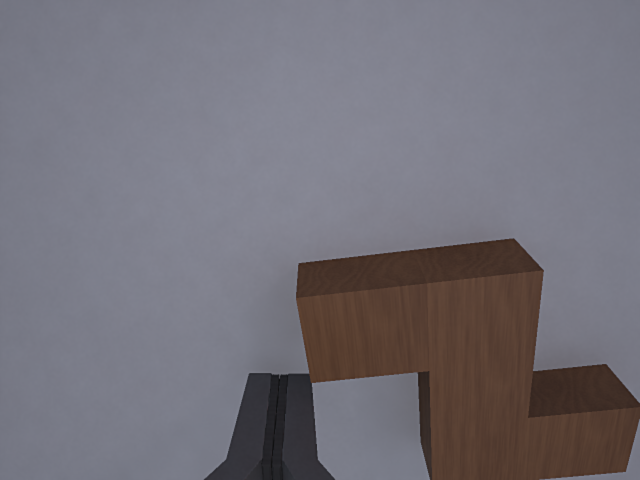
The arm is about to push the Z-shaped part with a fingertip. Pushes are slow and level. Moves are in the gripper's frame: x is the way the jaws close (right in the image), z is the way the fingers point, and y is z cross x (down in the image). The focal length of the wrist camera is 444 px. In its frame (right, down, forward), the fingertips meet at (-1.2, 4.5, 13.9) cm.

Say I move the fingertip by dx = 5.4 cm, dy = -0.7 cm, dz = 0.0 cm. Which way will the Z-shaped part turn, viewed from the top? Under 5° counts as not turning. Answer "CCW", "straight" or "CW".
straight

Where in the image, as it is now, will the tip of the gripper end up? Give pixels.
(455, 368)

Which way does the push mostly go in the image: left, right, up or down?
right

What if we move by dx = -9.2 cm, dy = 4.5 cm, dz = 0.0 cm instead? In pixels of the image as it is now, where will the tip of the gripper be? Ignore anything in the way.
(30, 470)

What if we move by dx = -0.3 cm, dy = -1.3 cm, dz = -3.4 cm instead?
(256, 459)
